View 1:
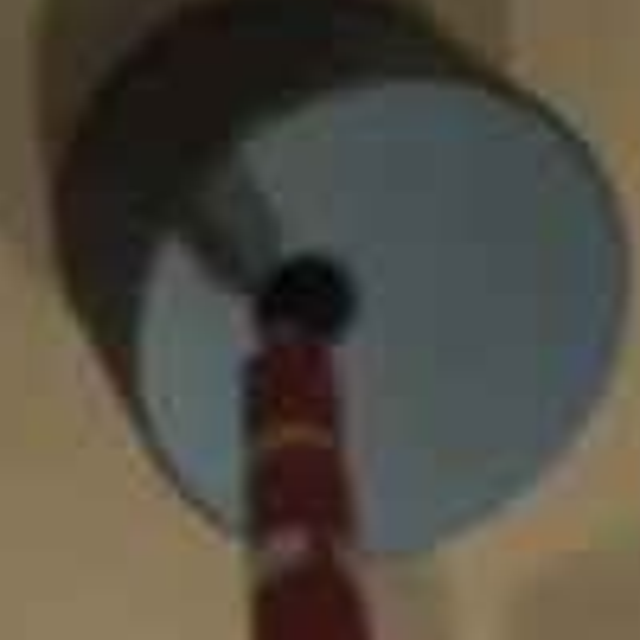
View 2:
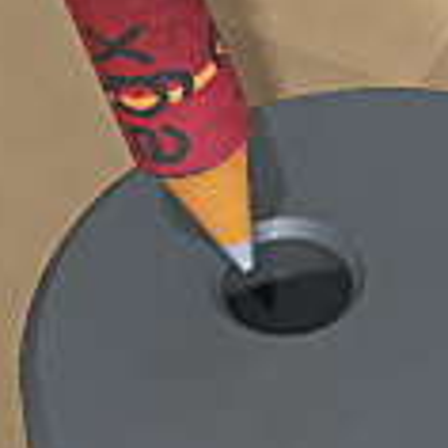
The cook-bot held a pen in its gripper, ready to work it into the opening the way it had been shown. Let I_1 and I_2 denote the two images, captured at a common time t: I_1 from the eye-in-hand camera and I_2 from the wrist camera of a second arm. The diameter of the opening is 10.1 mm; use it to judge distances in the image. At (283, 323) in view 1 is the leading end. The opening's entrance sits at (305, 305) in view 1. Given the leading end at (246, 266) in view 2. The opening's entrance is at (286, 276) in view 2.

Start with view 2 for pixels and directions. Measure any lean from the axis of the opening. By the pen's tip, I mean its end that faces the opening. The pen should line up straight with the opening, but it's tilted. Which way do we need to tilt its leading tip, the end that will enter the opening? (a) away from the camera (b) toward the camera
a
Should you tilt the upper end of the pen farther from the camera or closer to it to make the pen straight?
closer
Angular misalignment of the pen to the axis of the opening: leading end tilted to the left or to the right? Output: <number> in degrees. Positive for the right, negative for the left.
+13.9
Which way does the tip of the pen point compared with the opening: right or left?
Right
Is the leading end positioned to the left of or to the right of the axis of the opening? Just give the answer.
Left
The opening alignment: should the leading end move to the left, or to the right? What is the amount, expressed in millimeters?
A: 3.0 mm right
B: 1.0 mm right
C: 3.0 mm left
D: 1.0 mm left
A
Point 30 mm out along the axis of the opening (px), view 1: (404, 426)
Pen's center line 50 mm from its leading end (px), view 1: (304, 566)
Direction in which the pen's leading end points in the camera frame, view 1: [0.03, -0.44, 0.90]
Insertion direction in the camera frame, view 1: [-0.22, -0.42, 0.88]
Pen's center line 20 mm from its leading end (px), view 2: (168, 78)
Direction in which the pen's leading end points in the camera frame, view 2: [0.26, 0.72, 0.65]
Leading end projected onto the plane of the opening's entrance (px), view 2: (247, 280)
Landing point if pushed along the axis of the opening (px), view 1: (278, 318)
